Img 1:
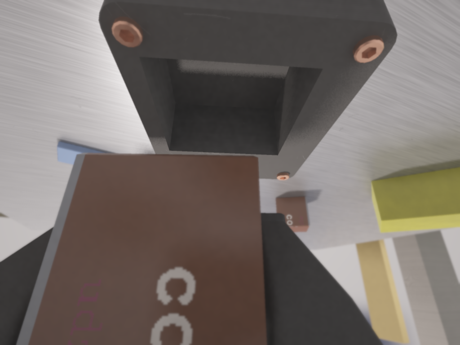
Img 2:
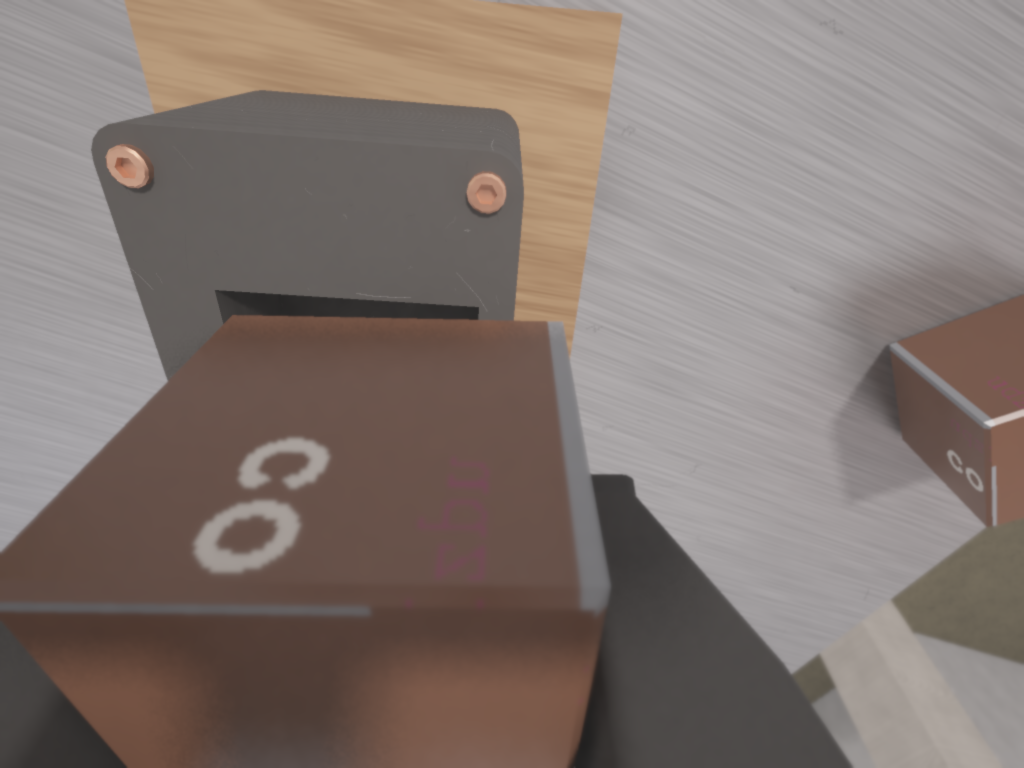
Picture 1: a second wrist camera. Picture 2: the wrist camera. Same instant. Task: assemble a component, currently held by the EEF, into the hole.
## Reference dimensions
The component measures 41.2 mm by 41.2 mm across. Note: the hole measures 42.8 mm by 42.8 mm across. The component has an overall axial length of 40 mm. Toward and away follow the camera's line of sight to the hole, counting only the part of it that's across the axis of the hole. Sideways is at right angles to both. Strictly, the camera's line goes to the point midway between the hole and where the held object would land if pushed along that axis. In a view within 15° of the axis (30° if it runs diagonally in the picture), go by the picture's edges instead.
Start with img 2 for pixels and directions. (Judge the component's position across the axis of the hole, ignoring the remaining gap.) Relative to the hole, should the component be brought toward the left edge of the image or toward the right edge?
It should be brought toward the left edge.
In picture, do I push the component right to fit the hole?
No
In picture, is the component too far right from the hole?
Yes
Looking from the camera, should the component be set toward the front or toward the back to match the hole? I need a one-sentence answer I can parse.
It should be set toward the back.
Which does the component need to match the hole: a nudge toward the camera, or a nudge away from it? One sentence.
It needs a nudge away from the camera.
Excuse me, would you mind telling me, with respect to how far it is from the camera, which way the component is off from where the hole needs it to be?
Too near the camera
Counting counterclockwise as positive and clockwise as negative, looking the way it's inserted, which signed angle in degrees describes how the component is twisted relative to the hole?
3°
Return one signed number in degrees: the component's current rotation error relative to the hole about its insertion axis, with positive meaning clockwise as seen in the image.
-3
